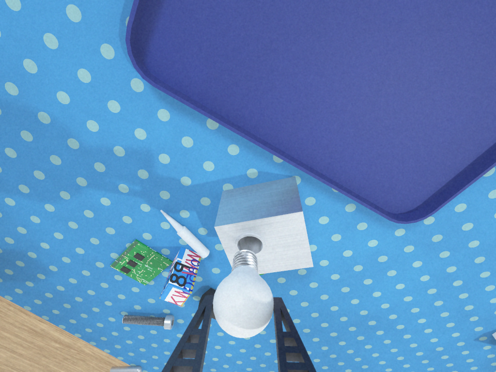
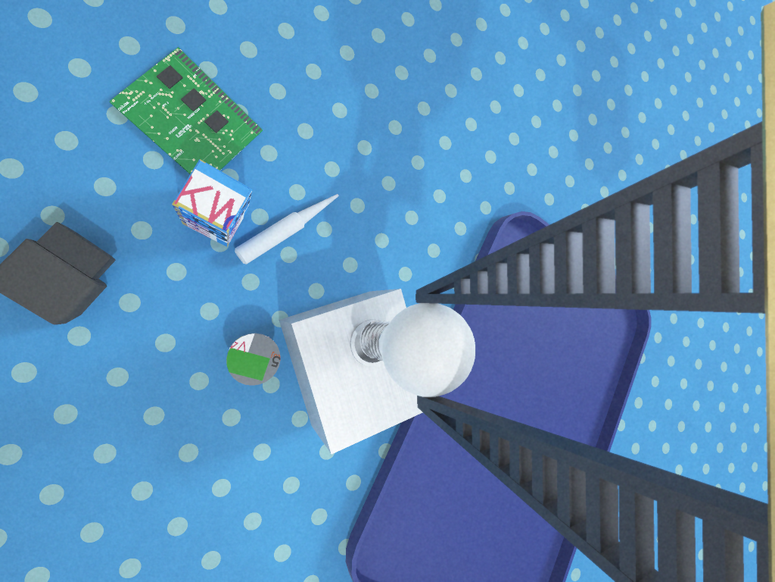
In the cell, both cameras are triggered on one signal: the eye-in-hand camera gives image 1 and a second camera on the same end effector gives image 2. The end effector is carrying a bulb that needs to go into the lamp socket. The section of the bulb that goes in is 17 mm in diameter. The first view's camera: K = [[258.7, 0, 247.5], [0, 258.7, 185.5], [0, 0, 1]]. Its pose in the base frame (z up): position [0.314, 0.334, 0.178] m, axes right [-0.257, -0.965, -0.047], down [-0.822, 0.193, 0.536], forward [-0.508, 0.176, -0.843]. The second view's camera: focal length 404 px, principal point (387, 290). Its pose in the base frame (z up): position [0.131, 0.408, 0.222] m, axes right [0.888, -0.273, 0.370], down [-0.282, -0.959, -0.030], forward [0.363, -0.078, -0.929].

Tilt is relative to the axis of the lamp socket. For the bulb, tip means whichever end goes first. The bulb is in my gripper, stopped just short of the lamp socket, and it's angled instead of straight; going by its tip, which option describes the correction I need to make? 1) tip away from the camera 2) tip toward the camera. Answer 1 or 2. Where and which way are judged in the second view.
1

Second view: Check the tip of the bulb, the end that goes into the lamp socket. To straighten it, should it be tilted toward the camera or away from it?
Away from it

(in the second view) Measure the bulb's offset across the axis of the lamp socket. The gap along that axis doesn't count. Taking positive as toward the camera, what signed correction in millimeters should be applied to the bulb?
-3.1 mm

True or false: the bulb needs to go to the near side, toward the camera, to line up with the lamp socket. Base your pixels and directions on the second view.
False

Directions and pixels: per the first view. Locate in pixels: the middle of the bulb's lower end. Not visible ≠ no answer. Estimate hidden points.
(245, 259)

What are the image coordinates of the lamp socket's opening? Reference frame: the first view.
(250, 245)

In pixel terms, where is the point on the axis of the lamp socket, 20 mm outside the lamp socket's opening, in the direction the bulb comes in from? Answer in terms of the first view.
(248, 268)

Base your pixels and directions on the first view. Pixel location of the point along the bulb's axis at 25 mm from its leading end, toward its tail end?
(244, 286)

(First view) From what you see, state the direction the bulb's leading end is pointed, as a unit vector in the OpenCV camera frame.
[0.02, -0.39, 0.92]

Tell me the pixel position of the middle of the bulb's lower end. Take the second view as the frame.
(376, 339)

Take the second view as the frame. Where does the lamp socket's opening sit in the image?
(373, 343)

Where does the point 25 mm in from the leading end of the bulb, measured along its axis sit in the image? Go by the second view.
(408, 345)

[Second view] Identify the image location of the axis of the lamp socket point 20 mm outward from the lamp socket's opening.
(389, 347)

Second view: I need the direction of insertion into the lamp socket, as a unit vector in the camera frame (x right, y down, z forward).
[-0.37, 0.03, 0.93]

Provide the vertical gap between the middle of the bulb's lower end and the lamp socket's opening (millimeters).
10.3

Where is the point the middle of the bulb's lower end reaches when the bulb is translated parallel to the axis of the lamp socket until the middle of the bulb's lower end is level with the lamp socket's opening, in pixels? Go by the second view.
(368, 337)

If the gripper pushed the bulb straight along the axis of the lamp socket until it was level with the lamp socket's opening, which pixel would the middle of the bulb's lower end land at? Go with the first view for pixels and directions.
(246, 247)

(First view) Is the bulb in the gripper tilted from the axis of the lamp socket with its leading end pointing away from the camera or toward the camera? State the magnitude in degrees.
10 degrees away
